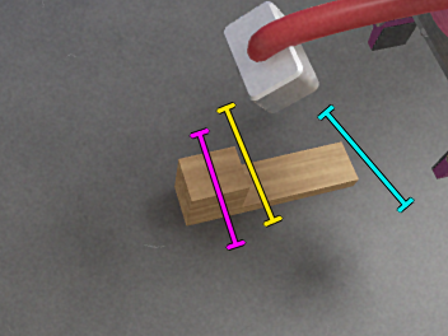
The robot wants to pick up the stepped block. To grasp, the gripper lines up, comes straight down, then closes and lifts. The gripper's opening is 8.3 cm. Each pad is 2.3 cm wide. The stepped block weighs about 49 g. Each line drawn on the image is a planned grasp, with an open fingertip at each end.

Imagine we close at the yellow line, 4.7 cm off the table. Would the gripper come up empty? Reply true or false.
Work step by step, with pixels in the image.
Open fingertips: [226, 107] and [272, 221]
Way in: clear.
Between the pads: nothing. They close 0.3 cm short of it.
Answer: true
